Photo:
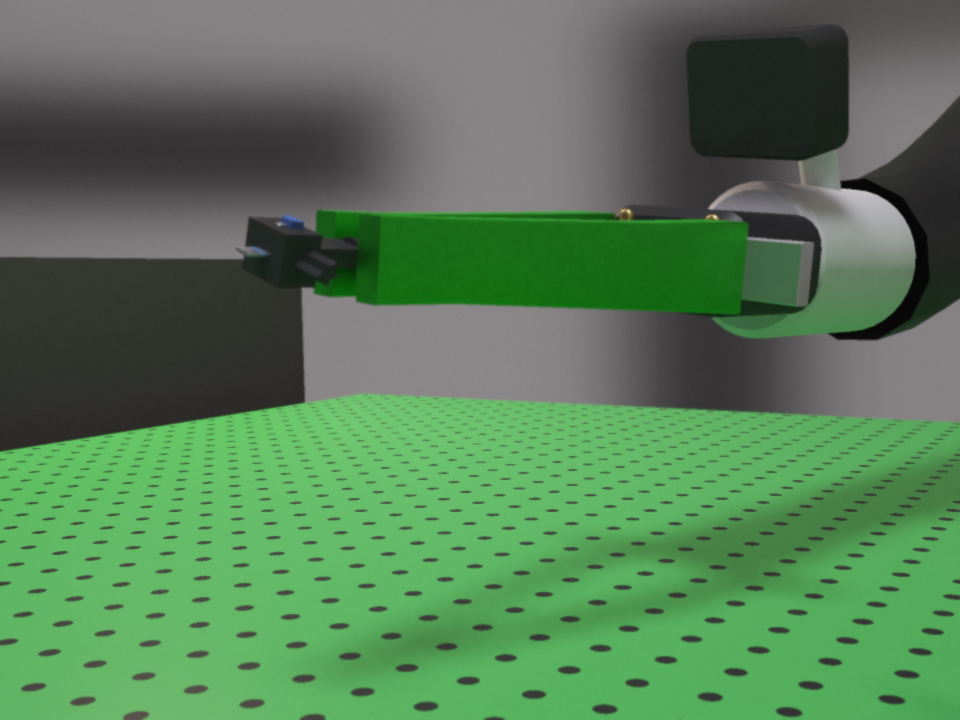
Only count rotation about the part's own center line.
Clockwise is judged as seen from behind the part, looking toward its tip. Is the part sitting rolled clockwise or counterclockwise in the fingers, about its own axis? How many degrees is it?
10.8° counterclockwise
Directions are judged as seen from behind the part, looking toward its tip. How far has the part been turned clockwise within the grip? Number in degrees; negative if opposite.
-10.8
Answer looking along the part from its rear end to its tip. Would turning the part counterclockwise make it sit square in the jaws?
No
